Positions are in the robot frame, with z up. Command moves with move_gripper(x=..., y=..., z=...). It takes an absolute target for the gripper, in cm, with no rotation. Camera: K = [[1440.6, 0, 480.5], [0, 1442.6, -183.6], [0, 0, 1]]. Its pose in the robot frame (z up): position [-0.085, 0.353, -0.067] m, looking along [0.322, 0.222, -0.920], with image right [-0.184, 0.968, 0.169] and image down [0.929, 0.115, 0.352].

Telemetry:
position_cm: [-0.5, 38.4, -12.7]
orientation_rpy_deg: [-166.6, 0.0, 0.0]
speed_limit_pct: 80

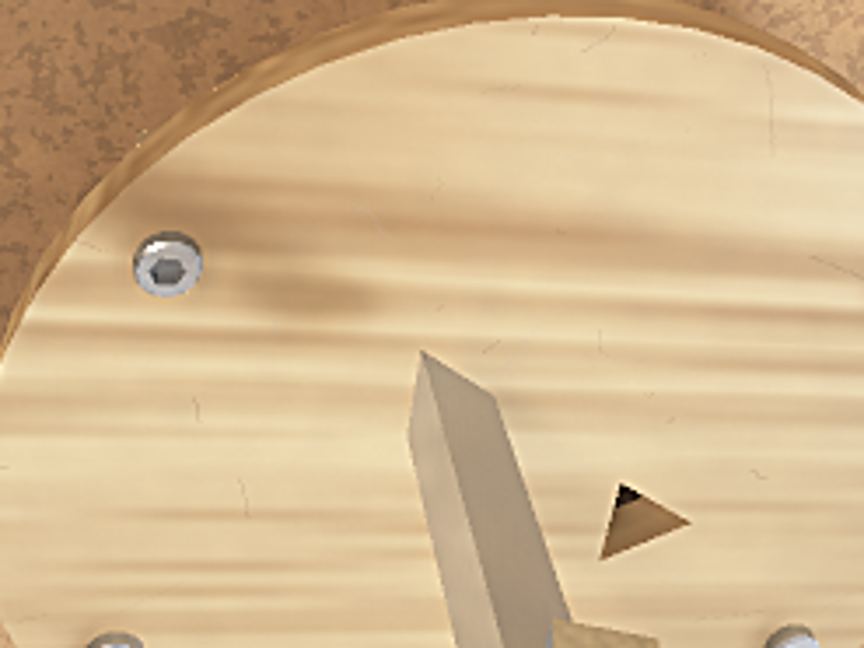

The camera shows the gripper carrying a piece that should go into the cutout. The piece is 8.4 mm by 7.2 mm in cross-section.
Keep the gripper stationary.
move_gripper(x=-0.5, y=38.4, z=-12.7)

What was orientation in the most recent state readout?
[-166.6, 0.0, 0.0]

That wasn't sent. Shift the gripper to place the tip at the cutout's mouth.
move_gripper(x=1.8, y=41.0, z=-13.5)
